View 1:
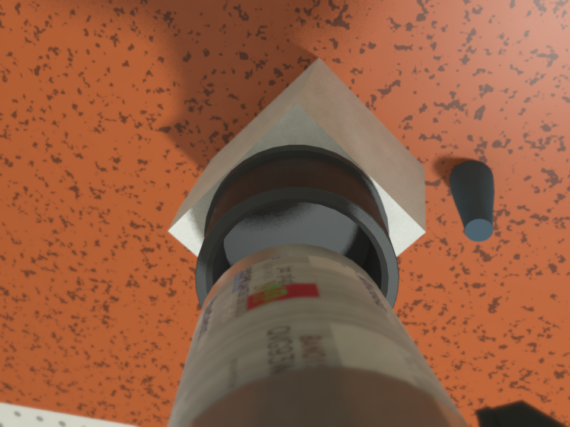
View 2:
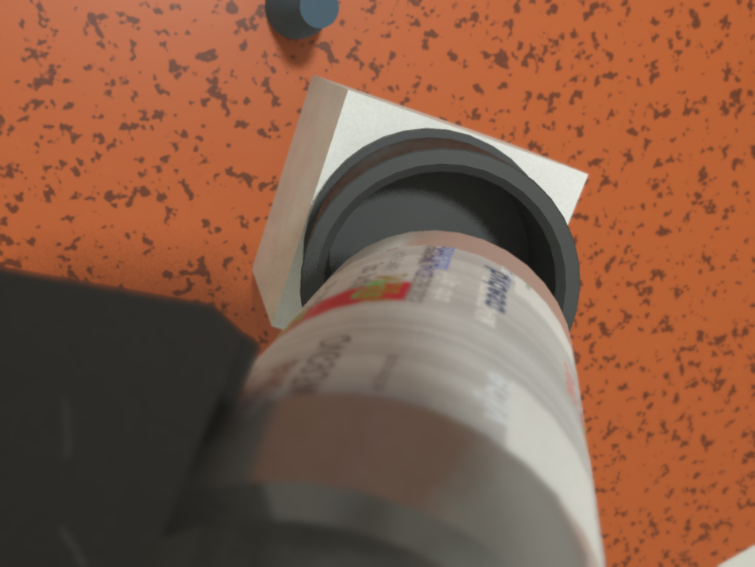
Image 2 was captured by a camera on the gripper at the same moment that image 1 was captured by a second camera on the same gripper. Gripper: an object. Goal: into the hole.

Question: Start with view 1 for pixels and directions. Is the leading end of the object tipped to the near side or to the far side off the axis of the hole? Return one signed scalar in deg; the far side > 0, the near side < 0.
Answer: 11
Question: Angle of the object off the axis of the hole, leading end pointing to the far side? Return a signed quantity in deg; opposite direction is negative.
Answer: 11
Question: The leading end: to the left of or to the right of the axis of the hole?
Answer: Left
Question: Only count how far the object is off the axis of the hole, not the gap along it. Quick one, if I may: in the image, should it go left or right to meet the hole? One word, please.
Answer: right
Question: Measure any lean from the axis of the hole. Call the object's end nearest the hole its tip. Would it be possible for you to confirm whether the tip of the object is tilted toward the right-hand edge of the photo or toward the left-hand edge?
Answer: It is tilted toward the left-hand edge.
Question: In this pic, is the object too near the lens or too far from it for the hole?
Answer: Too near
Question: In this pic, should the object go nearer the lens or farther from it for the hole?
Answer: Farther
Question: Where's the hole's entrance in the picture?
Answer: (296, 283)
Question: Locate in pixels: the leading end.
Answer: (294, 336)
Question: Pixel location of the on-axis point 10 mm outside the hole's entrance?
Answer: (297, 299)
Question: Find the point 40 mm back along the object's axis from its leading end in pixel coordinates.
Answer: (305, 413)
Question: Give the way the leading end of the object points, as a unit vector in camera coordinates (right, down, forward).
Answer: [-0.04, -0.18, 0.98]
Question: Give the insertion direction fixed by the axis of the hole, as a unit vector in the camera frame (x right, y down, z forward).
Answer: [0.01, -0.36, 0.93]
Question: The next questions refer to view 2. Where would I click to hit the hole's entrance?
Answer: (440, 290)
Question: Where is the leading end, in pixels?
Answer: (435, 358)
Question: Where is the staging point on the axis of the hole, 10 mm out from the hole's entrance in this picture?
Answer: (444, 301)
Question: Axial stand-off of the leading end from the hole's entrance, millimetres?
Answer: 39.2 mm
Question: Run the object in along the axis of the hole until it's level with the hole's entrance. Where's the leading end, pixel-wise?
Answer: (421, 303)
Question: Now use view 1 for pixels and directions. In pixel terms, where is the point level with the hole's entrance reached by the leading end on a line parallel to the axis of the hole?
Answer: (294, 269)
